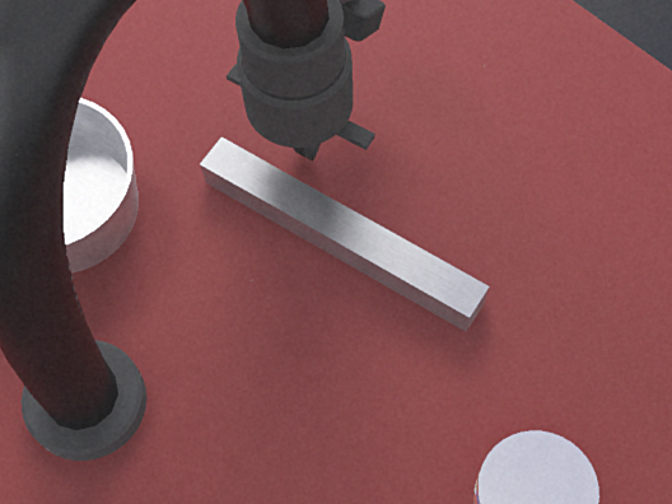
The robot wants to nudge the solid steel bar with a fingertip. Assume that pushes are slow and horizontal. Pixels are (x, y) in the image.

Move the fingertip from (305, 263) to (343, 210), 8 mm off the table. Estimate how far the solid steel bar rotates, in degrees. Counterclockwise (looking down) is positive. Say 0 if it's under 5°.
-12

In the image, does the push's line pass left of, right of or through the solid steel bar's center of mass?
Left of it

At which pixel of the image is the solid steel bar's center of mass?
(341, 232)

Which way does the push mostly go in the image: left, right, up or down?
up
